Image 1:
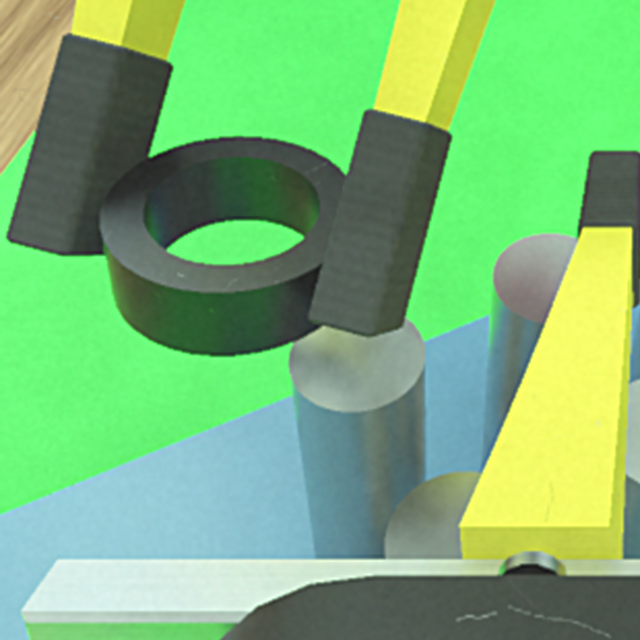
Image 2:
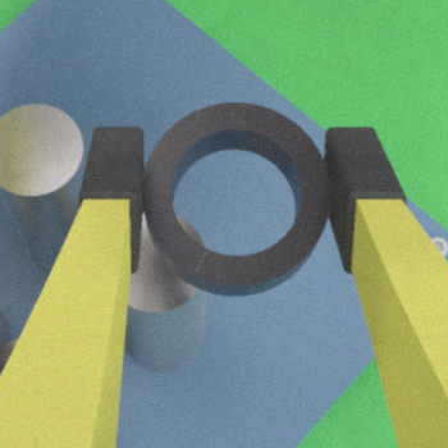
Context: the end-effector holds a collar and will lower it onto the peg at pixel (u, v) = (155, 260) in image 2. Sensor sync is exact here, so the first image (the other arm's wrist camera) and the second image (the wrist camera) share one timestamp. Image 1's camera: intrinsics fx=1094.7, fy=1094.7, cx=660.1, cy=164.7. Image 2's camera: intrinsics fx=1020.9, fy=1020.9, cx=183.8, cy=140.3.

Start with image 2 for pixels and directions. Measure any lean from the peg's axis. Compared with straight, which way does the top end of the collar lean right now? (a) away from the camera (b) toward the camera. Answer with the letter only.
b

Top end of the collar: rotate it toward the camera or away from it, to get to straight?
Away

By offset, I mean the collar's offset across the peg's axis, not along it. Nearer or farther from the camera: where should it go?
nearer

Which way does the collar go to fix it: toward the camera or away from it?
Toward the camera, 4 mm.

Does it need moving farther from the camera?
No.

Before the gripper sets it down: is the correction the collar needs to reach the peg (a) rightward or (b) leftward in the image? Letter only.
b

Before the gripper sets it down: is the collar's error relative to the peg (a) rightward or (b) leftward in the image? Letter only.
a
